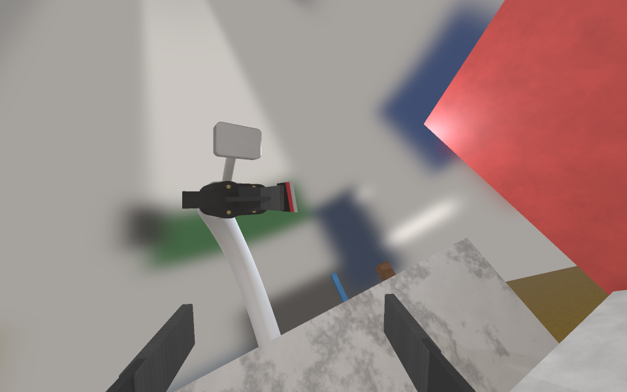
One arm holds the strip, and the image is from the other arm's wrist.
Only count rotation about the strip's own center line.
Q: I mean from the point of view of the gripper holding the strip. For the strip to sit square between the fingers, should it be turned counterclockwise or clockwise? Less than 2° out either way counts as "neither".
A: Counterclockwise
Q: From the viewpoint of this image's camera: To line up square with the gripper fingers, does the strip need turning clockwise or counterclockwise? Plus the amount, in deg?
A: Clockwise, 10°
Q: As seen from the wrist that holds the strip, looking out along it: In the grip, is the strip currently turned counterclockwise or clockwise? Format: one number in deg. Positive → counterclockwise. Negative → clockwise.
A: -10
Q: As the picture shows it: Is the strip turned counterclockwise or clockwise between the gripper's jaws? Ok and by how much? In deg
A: Counterclockwise, 10°
